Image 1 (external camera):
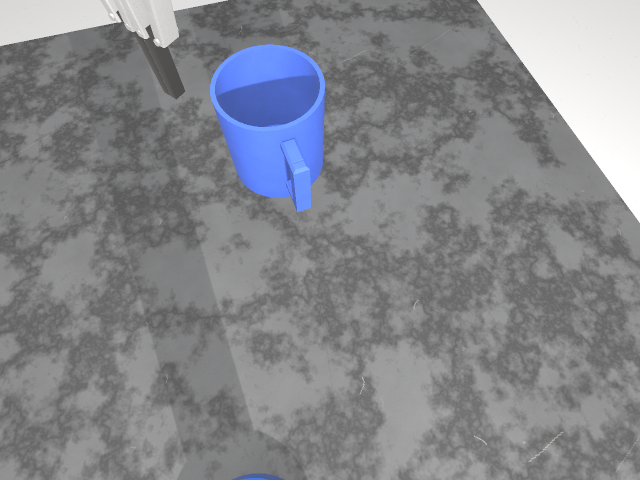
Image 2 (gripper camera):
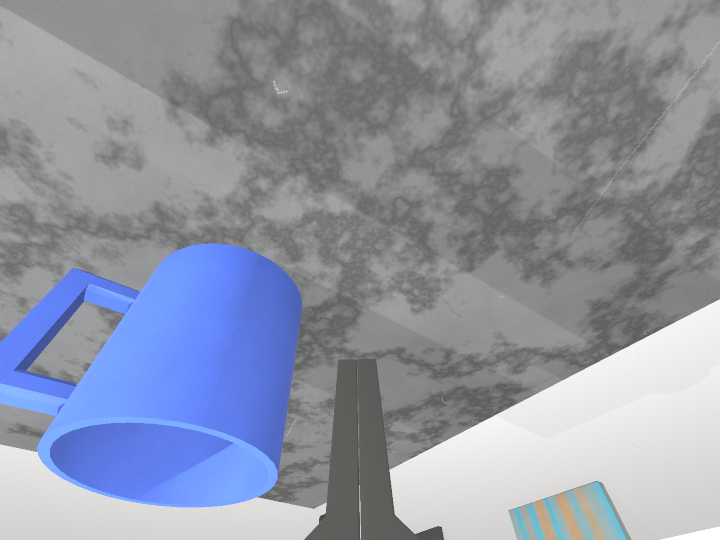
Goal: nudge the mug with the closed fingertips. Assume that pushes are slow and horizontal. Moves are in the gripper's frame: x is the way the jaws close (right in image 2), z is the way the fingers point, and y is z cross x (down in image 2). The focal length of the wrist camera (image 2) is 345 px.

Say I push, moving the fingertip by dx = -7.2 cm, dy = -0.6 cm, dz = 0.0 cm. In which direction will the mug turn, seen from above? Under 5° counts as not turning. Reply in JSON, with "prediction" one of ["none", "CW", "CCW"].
{"prediction": "CCW"}
